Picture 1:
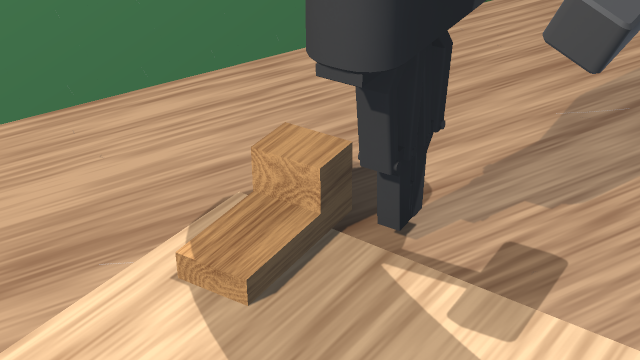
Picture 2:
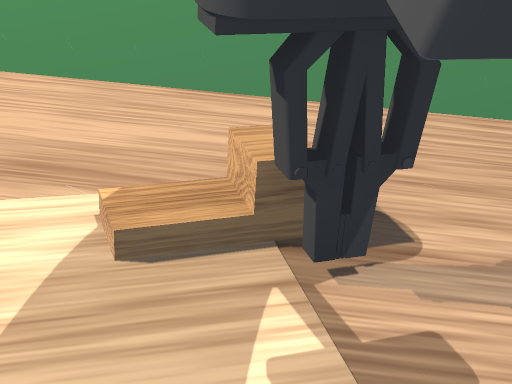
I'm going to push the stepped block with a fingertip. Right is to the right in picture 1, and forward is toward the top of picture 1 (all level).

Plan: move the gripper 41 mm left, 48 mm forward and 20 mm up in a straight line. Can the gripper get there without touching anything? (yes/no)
no
